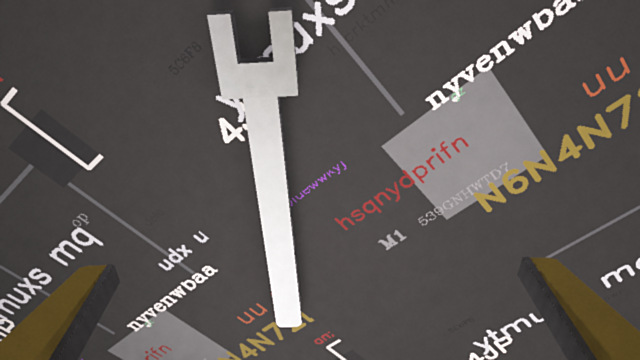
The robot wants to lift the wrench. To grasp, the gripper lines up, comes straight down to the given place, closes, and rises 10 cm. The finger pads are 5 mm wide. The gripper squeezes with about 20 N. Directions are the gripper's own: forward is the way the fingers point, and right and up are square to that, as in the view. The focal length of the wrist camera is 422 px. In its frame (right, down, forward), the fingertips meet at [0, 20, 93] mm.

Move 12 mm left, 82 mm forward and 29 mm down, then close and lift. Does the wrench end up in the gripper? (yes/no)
no

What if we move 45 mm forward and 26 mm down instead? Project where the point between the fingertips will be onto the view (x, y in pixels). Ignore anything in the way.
[318, 234]

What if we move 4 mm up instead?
[318, 254]

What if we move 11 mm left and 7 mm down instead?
[270, 291]
